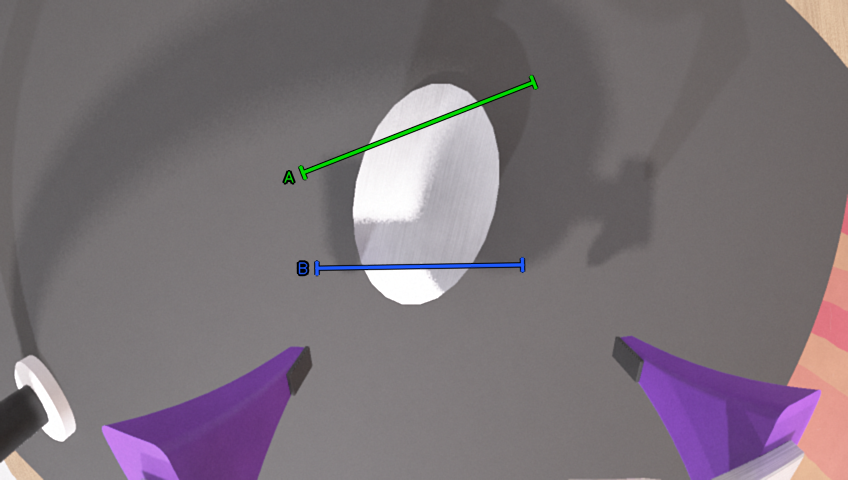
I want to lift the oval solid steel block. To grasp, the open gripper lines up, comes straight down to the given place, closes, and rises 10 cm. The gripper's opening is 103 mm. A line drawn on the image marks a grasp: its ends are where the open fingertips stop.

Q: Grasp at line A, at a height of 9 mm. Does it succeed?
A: No.
